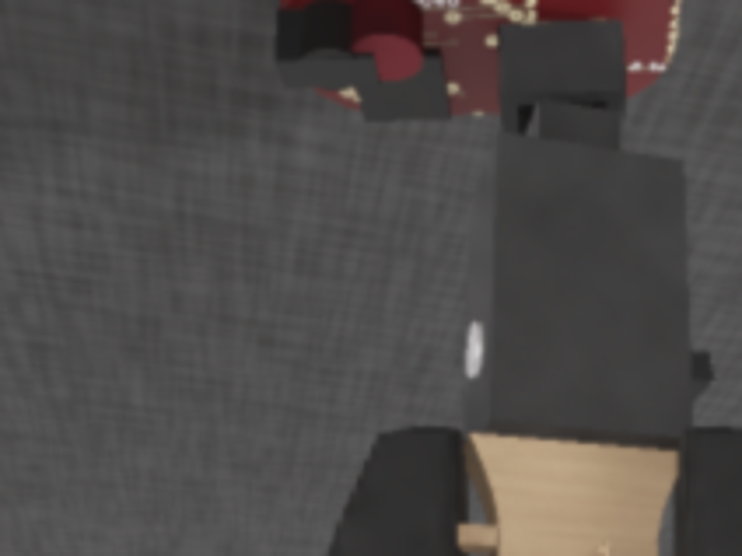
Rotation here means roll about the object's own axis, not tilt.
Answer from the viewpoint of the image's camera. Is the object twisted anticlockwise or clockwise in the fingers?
Clockwise

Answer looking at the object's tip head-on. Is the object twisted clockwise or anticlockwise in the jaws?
Anticlockwise

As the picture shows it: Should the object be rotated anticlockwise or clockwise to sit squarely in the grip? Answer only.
Anticlockwise
